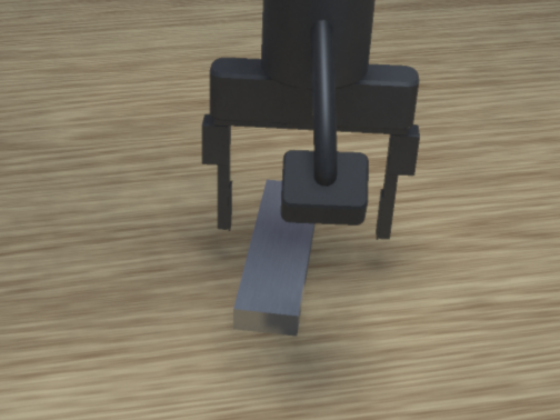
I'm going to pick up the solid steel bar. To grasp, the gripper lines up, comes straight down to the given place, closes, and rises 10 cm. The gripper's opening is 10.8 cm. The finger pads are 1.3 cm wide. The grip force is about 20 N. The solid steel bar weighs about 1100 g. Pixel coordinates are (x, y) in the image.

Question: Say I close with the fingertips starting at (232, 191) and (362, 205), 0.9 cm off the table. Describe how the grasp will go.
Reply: It swings in the fingers, since they grip too far from its center of mass.
